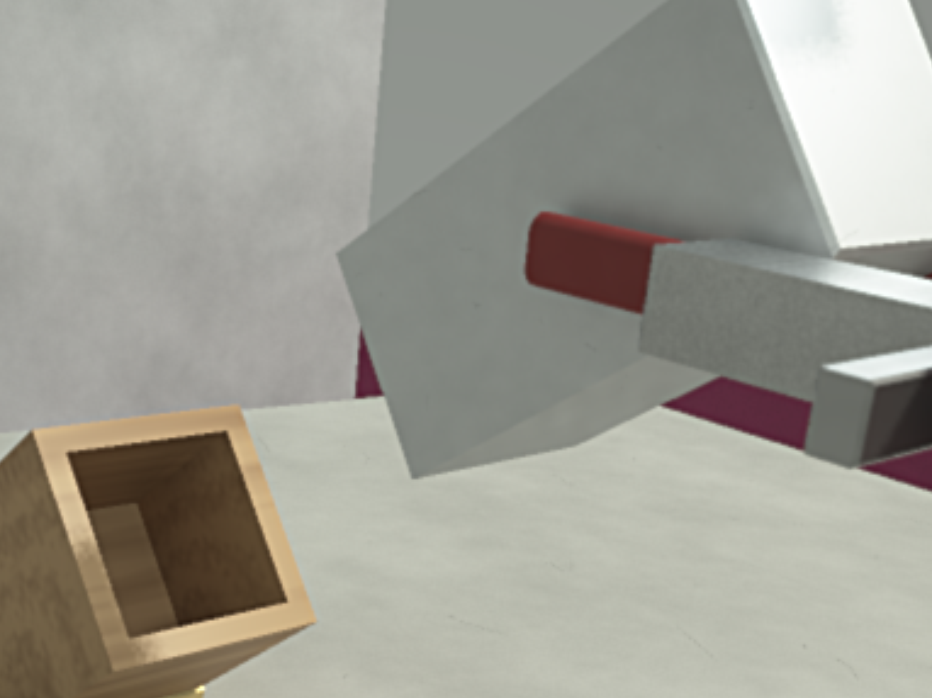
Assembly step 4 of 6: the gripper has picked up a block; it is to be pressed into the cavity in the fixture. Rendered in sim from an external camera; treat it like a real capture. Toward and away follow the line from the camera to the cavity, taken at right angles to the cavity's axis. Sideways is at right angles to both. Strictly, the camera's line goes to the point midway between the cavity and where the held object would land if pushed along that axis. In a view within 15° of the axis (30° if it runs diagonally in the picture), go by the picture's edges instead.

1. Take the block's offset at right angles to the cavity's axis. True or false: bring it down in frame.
False

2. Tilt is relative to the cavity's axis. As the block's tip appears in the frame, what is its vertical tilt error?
Tip tilted up

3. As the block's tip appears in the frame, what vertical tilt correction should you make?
Tip tilted down

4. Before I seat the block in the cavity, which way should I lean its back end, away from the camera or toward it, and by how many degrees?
Away from the camera, by 2 degrees.

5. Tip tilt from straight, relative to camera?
2° away from the camera.

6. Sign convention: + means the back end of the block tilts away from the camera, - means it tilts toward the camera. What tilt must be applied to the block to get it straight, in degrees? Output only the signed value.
+2

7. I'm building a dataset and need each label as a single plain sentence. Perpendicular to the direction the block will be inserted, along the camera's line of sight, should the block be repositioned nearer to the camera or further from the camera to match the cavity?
It should be repositioned nearer to the camera.

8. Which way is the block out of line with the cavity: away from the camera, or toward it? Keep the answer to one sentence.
It is out of line away from the camera.
